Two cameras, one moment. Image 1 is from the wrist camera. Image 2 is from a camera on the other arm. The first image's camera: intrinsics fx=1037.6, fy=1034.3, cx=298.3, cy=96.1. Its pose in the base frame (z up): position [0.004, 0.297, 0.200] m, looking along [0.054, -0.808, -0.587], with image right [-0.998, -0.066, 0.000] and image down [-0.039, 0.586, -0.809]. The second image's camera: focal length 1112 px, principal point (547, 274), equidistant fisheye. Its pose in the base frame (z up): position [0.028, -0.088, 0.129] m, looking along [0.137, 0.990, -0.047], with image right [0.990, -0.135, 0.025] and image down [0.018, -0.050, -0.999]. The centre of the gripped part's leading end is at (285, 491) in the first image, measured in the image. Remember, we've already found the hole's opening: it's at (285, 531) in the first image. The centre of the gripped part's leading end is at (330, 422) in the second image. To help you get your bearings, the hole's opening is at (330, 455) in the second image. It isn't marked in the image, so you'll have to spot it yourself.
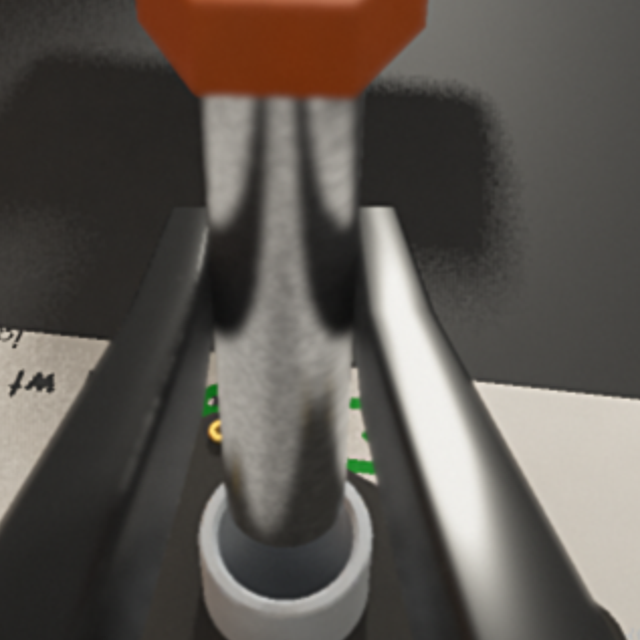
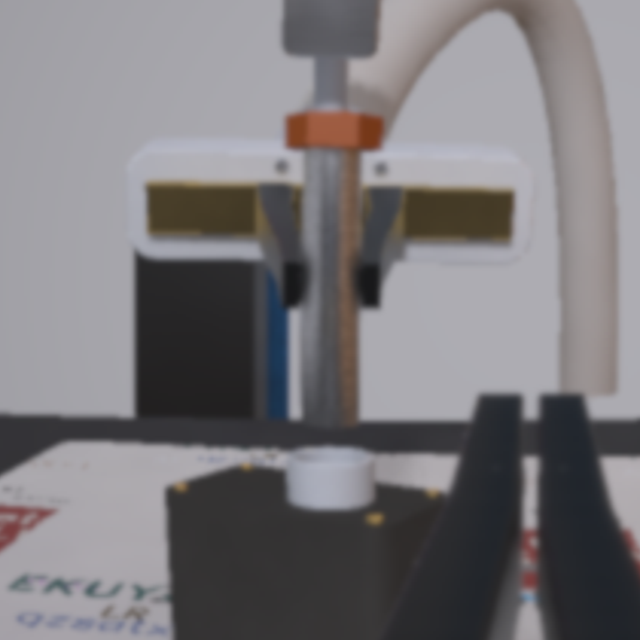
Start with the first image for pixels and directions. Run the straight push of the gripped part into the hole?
Yes. It's lined up and straight, so push it straight in.
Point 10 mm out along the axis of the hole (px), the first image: (285, 489)
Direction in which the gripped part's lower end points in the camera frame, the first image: [0.00, 0.81, 0.59]
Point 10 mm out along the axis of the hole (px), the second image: (330, 420)
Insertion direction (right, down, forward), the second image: [-0.02, 1.00, 0.05]
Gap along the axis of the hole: 9.4 mm
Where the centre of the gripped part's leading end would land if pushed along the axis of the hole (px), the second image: (330, 455)
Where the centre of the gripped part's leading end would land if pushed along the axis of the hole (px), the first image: (285, 530)

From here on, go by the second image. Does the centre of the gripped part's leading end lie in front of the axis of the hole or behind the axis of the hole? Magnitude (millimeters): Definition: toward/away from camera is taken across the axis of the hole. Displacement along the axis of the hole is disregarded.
In front, 0.1 mm
